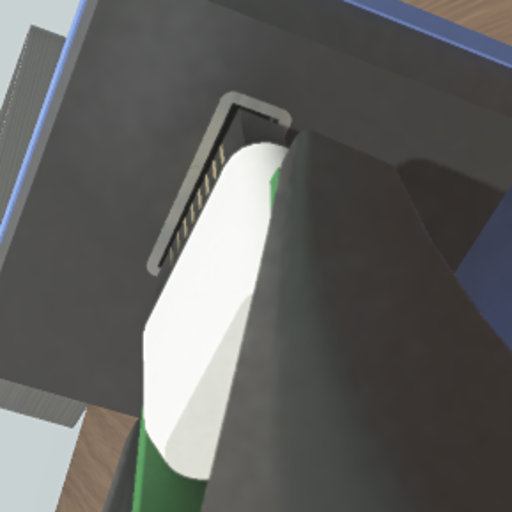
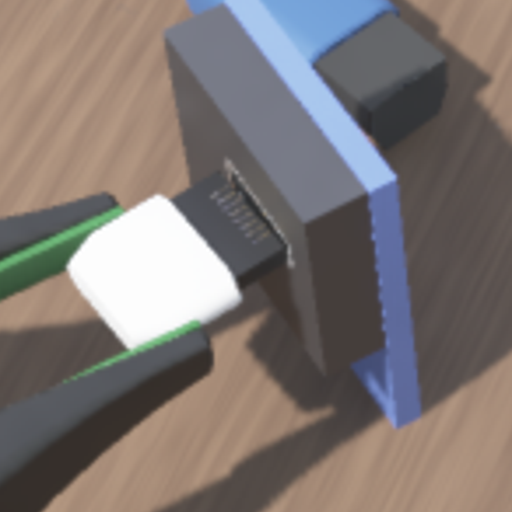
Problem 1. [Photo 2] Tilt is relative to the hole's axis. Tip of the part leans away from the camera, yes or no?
Yes
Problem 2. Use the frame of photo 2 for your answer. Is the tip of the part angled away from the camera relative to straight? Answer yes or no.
yes
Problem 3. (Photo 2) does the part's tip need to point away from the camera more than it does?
no
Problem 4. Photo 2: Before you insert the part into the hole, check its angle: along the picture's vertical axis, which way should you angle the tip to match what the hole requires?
Down
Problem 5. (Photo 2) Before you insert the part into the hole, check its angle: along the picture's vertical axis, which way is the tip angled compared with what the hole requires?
Up
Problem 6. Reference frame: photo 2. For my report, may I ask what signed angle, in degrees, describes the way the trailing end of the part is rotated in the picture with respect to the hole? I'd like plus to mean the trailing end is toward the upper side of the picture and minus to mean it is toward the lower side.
-5.0°
